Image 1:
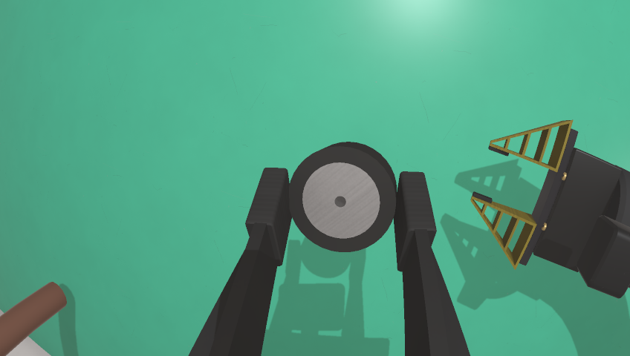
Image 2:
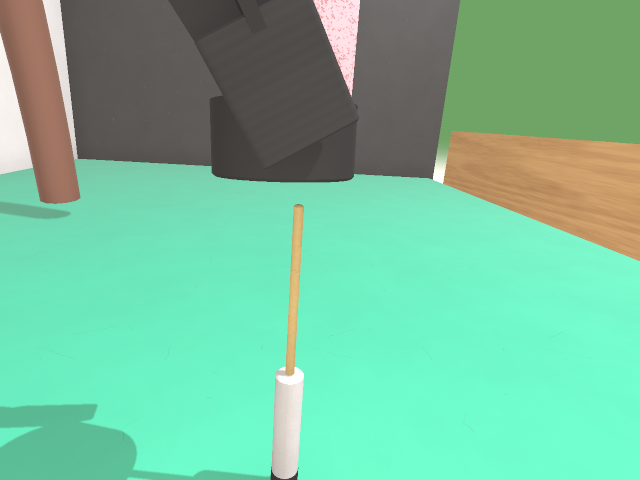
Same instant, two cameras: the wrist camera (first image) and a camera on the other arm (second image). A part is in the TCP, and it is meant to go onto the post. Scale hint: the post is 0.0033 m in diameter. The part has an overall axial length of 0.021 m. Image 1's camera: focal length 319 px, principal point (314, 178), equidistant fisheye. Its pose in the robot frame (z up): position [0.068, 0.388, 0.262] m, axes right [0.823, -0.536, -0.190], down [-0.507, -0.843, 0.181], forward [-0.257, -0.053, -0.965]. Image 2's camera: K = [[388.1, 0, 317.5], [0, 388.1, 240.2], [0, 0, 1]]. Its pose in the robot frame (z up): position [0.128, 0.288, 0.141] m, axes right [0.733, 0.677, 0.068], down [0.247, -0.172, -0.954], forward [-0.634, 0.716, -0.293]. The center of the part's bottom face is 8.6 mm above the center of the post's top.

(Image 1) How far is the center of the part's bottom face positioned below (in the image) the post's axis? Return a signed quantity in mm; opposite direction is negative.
+5.1
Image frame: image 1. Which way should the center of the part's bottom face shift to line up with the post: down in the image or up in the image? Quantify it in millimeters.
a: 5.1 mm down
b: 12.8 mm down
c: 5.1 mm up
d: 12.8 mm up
c
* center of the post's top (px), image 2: (298, 204)
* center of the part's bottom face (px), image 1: (349, 189)
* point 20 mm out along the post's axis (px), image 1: (346, 183)
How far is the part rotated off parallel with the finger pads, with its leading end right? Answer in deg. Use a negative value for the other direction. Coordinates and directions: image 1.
+9
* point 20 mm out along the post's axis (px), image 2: (302, 138)
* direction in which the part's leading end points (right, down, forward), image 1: [0.26, -0.19, 0.95]
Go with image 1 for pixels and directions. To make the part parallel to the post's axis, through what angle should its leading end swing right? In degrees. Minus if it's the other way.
-4
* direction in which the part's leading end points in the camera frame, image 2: [-0.03, 0.97, 0.23]
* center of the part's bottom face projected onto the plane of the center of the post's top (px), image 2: (282, 204)
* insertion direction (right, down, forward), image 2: [-0.07, 0.95, 0.29]
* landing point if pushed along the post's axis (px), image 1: (350, 185)
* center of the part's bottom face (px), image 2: (284, 176)
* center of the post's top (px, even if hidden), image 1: (350, 174)
